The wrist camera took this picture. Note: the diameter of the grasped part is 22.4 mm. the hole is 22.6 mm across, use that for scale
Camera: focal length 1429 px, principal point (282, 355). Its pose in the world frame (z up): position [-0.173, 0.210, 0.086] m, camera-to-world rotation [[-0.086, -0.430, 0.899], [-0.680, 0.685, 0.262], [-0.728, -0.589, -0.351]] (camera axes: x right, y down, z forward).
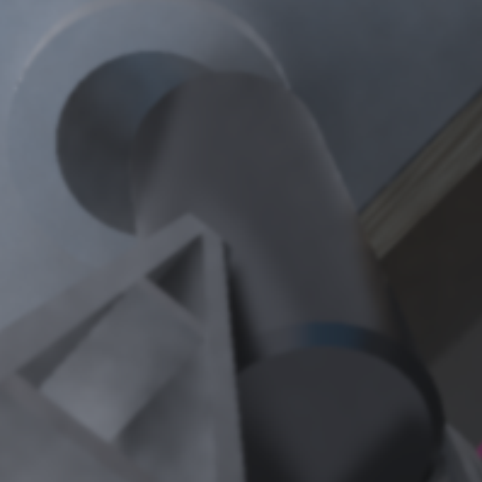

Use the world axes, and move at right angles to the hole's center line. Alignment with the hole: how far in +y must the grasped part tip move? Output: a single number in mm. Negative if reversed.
5

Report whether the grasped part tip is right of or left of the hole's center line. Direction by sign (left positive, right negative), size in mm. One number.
-8

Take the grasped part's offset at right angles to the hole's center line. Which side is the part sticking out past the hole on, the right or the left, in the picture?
right

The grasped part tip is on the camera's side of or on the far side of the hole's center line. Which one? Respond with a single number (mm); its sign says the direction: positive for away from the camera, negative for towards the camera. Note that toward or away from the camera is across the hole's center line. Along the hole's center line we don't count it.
1

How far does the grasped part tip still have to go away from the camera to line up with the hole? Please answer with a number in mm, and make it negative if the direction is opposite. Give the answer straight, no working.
-1

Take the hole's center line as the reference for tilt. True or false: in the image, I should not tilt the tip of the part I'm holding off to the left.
True

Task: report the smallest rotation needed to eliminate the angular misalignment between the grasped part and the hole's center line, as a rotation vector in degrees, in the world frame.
[0, 6, -1]

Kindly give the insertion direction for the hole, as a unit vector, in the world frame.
[1.00, -0.03, 0.00]

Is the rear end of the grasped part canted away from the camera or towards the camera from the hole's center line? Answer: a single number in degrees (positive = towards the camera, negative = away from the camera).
-4

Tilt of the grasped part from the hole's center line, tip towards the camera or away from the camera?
Towards

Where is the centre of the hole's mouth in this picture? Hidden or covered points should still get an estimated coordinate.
(153, 147)

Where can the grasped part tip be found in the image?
(225, 161)

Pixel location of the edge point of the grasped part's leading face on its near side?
(225, 79)

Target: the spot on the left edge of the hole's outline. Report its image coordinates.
(55, 148)

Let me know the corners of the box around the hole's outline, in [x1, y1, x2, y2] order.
[55, 51, 251, 237]

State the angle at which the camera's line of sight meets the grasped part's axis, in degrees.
24

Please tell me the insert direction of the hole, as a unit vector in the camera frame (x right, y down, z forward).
[-0.06, -0.45, 0.89]

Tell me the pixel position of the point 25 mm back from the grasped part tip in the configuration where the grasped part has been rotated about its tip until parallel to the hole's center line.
(232, 244)

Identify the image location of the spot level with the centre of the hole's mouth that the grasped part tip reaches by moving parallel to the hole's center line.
(225, 154)
